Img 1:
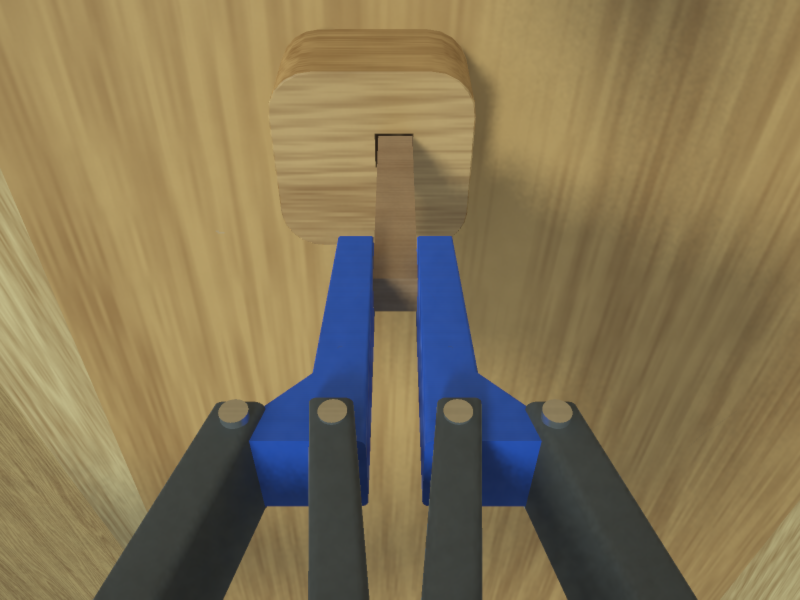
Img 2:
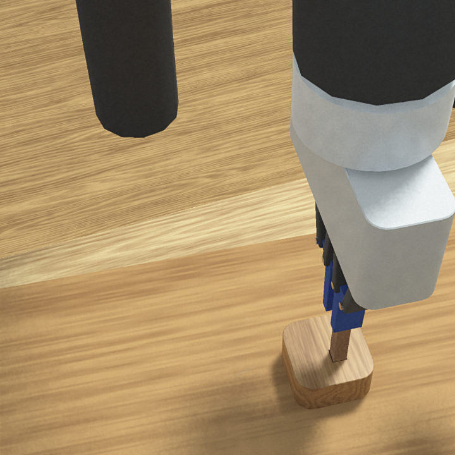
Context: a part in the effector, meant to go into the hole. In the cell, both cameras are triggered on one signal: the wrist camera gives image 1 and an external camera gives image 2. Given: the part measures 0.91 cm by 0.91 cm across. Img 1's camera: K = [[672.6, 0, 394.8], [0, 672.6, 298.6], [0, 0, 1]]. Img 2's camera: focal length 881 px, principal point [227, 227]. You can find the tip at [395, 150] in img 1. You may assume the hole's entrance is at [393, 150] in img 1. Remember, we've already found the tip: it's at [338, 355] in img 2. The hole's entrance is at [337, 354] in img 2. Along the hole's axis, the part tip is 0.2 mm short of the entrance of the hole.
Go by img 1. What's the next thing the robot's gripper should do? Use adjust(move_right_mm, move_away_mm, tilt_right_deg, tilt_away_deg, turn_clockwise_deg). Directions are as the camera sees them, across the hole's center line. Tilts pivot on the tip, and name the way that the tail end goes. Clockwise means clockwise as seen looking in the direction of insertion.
adjust(-0.4, 0.0, 0, 0, 0)
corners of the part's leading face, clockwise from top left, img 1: [378, 135], [412, 135], [411, 165], [378, 165]
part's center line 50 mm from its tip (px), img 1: [395, 268]
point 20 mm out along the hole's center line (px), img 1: [394, 191]
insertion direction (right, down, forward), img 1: [0.00, -0.67, 0.74]
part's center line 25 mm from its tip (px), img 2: [340, 335]
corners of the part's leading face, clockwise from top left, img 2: [329, 350], [342, 348], [346, 359], [333, 362]
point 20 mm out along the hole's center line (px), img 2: [339, 338]
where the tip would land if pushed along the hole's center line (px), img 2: [337, 355]
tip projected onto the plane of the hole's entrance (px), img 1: [395, 150]
